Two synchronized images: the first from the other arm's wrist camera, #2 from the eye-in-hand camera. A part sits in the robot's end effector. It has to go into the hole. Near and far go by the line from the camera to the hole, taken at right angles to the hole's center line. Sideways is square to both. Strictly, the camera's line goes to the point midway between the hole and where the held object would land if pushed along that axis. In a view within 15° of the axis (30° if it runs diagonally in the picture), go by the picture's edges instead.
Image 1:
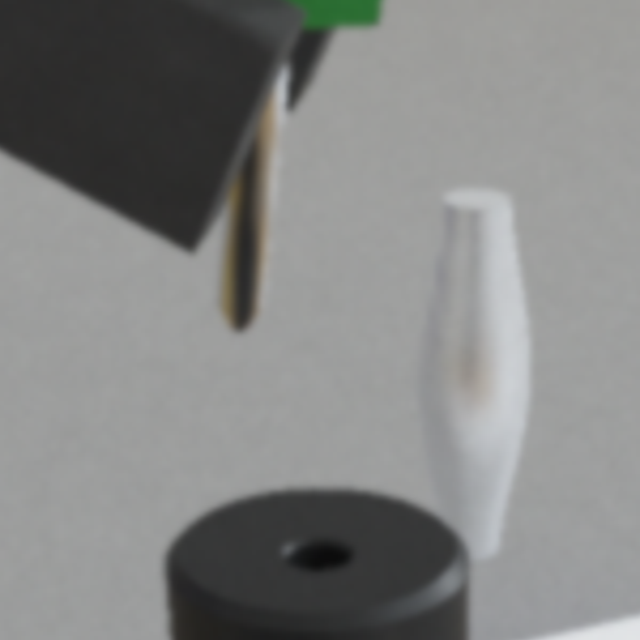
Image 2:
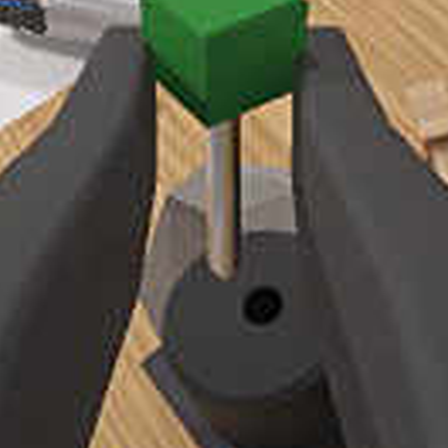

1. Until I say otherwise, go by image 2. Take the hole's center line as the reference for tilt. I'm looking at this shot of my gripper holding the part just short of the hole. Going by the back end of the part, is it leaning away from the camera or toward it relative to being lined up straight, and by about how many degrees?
Away from the camera, 7°
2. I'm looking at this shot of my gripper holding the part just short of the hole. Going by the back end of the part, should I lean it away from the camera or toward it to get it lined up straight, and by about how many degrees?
Toward the camera, 7°
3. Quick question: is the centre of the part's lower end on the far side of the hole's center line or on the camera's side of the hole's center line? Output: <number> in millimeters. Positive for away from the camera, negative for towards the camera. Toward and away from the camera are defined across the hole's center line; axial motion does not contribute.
-6
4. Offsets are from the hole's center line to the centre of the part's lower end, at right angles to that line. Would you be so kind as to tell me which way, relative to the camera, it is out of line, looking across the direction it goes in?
Toward the camera
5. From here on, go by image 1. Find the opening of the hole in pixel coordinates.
[318, 554]
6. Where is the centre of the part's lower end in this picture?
[238, 324]
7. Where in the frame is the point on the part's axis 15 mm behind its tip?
[251, 169]
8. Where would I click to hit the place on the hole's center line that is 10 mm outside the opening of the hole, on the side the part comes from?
[315, 451]
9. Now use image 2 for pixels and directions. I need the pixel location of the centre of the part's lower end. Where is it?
[225, 273]
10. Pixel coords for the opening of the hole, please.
[262, 304]
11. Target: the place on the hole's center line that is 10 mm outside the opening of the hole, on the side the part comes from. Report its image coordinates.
[245, 269]
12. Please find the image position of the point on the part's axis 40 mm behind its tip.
[222, 9]
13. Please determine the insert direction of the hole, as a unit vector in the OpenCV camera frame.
[0.25, 0.67, 0.70]
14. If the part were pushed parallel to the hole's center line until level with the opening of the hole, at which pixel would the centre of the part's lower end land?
[263, 348]
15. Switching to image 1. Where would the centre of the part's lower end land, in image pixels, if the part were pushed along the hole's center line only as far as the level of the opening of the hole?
[248, 543]
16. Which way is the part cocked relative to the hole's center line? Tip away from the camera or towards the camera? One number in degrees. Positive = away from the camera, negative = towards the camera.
+18
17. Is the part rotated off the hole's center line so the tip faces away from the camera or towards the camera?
Away
